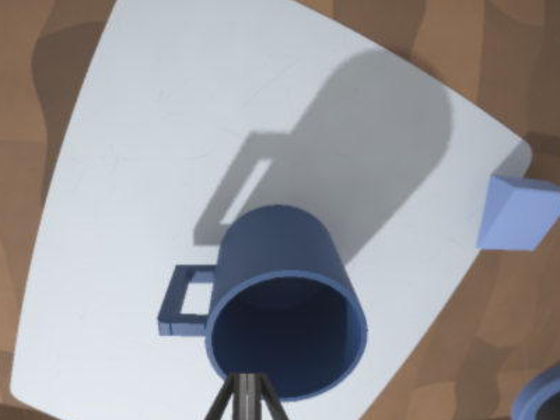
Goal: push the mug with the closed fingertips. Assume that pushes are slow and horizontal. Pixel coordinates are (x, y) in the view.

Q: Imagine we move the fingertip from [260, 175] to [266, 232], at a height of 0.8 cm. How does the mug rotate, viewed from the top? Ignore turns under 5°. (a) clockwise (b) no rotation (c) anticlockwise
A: b
